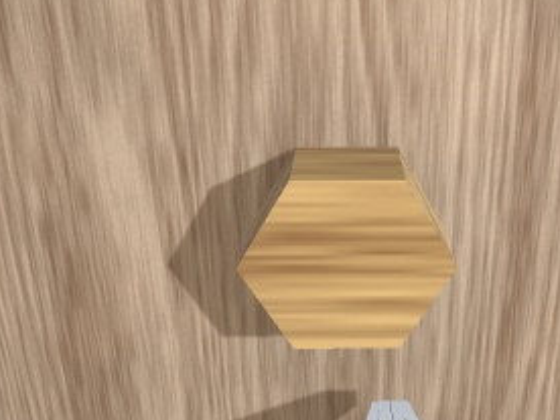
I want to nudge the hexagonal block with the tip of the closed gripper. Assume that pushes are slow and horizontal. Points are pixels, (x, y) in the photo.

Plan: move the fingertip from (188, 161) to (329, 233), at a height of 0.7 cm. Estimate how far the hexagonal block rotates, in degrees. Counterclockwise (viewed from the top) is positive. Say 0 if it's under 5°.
0
